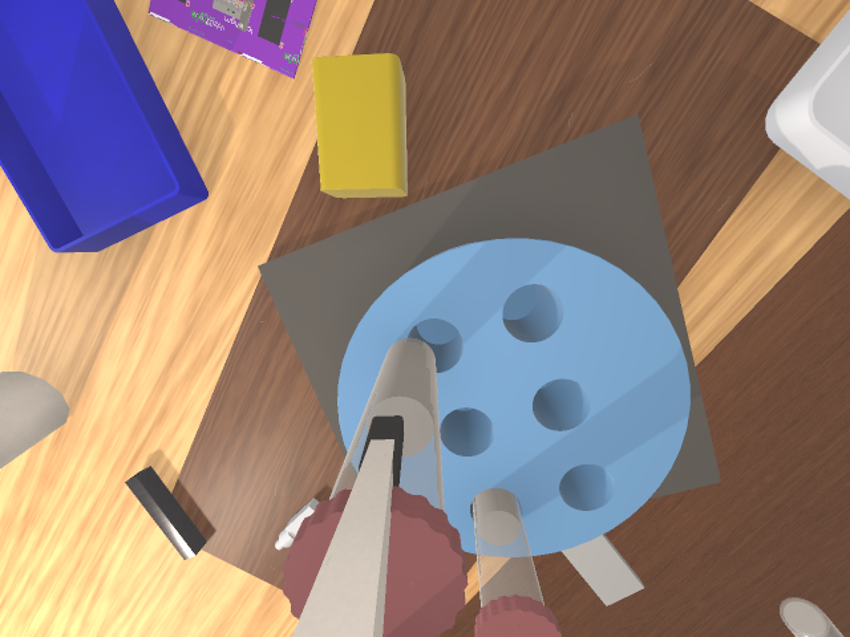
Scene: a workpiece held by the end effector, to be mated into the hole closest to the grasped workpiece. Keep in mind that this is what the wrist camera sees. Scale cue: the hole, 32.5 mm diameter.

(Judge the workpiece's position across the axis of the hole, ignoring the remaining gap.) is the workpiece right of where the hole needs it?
no
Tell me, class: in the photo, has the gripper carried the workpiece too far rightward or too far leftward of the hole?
It has carried it too far leftward.
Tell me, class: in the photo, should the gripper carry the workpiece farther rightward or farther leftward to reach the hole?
It should carry it farther rightward.
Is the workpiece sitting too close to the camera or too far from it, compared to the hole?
Too far
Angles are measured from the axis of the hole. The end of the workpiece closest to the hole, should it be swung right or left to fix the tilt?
It should be swung right.
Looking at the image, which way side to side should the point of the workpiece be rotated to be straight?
Right
